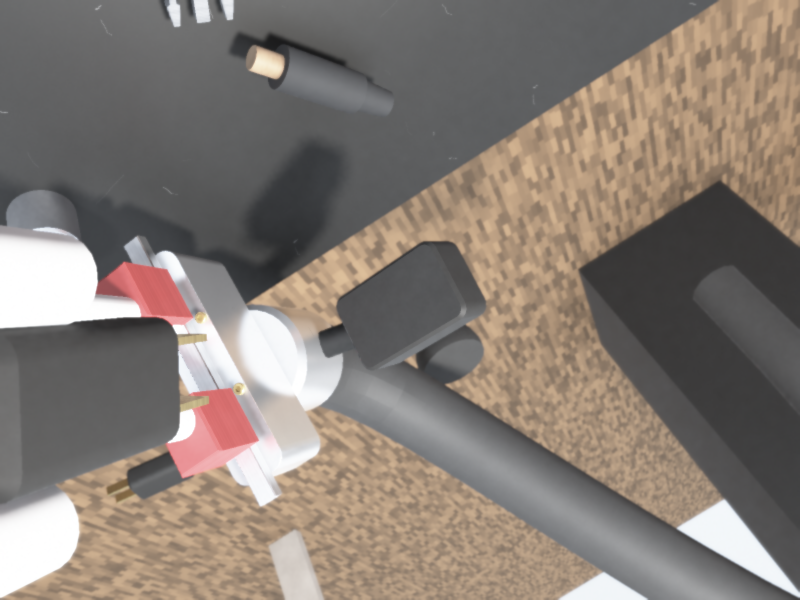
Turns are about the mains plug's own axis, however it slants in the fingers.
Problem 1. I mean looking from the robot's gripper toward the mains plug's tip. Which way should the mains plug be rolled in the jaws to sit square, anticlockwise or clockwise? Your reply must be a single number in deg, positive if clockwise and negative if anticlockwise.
5
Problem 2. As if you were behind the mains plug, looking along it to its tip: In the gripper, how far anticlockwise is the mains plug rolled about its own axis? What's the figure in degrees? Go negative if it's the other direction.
5
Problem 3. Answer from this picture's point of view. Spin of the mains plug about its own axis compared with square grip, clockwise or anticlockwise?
anticlockwise
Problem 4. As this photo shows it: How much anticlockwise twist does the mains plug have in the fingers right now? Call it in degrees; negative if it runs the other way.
5
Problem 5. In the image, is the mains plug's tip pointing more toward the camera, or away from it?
away
